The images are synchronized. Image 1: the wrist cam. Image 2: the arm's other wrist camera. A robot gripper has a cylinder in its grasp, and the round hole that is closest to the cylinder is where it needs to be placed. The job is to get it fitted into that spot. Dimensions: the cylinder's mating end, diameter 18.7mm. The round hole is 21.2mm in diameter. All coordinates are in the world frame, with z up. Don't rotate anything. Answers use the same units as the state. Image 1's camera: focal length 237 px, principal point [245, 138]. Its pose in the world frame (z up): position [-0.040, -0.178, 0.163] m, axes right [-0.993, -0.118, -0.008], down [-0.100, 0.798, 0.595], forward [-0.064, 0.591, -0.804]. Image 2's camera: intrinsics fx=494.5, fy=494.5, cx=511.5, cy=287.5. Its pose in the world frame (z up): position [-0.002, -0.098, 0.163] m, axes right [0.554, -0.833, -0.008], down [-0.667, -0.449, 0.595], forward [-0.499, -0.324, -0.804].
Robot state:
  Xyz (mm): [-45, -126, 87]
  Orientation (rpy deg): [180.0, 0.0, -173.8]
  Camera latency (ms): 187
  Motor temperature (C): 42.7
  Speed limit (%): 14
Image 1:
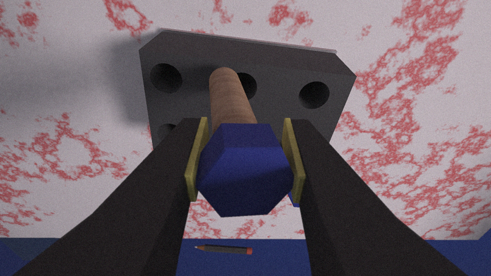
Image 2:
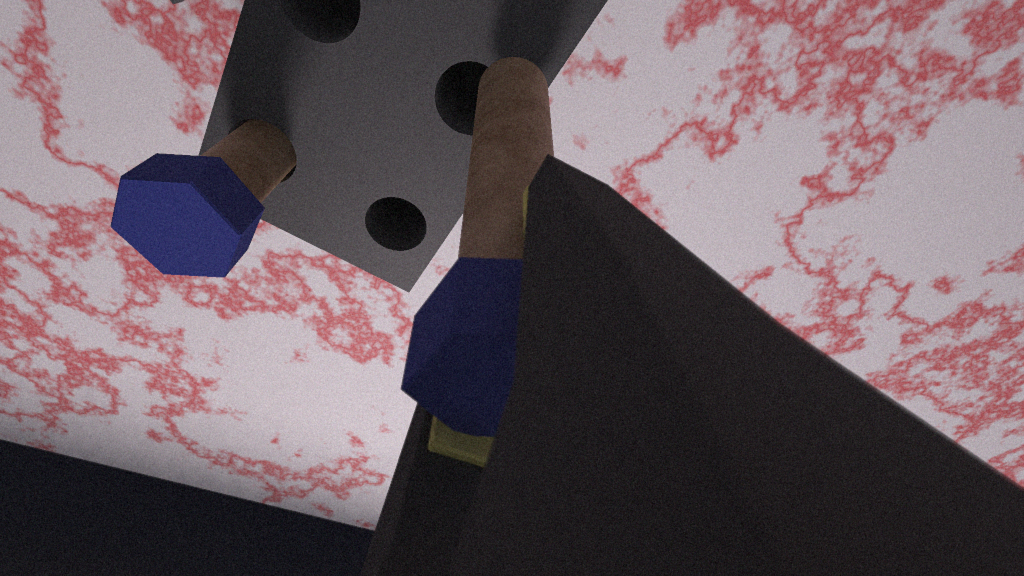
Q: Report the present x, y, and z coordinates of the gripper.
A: [-45, -126, 87]
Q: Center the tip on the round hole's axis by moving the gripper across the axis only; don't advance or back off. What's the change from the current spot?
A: [-11, 8, 0]
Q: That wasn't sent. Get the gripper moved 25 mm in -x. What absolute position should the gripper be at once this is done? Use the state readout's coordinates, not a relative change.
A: [-70, -126, 87]
